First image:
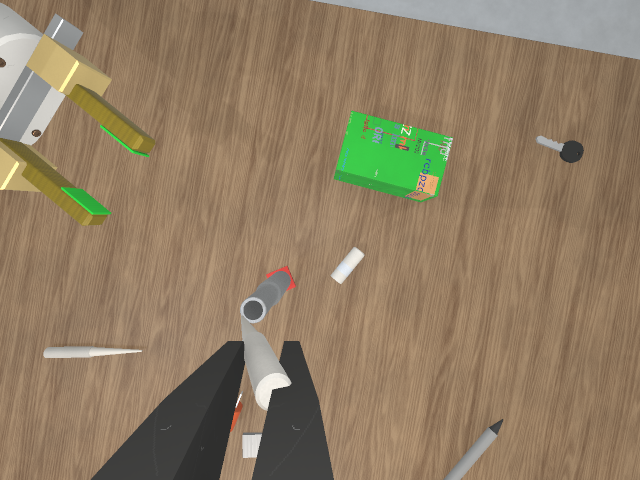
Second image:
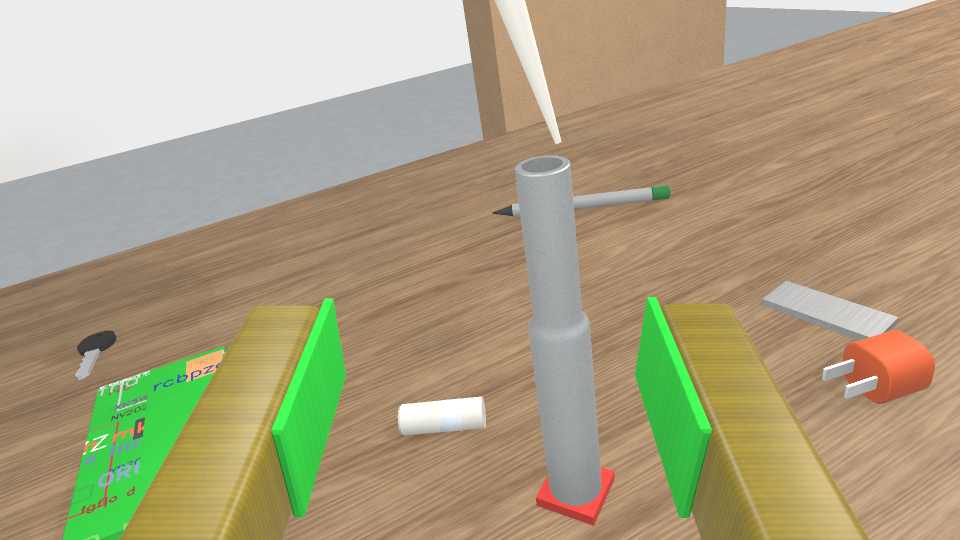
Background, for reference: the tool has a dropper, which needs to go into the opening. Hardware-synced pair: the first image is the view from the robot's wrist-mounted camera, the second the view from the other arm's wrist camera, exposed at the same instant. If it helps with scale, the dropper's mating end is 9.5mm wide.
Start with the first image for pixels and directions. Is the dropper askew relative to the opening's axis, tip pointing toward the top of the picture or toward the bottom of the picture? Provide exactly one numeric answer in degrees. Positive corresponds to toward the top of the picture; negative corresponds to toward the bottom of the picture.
-1
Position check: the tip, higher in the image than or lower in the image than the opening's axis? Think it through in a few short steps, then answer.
Tip at (242, 317), opening at (253, 310)
Gap along the axis ≈ 6.6 mm
Pushed straight in, it lands at (245, 314)
Its miss has a component of 4.3 px toward the bottom of the picture
Scale that way ≈ 1.6 px/mm
Offset = 4.3 / 1.6 = 2.7 mm
Final answer: lower
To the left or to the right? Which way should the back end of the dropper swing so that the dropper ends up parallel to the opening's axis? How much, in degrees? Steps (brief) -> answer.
Tip at (242, 317)
50 mm back along its center line: (252, 341)
If it were straight, that would be at (214, 345)
The difference has a component of 37.1 px to the right
At about 2.24 px/mm, that's 37.1 / 2.24 = 16.6 mm
Its back end leans asin(16.6 / 50) = 19° that way, so its tip points to the left
Final answer: left, 19°
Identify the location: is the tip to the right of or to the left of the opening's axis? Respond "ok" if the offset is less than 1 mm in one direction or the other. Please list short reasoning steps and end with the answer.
Tip at (242, 317), opening at (253, 310)
Gap along the axis ≈ 6.6 mm
Pushed straight in, it lands at (245, 314)
Its miss has a component of 8.0 px to the left
Scale that way ≈ 1.6 px/mm
Offset = 8.0 / 1.6 = 5.0 mm
Final answer: left
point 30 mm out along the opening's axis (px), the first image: (240, 323)
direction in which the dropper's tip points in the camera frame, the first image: [-0.33, 0.01, 0.94]
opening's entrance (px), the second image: (542, 164)
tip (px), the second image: (558, 143)
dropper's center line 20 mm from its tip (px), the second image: (535, 75)
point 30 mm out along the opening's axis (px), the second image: (531, 60)
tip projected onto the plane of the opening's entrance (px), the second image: (560, 164)
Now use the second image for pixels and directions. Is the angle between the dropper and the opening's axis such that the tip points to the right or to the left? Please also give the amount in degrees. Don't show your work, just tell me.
right, 13°
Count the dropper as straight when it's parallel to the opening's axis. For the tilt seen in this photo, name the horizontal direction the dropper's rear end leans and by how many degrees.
Left, 13°
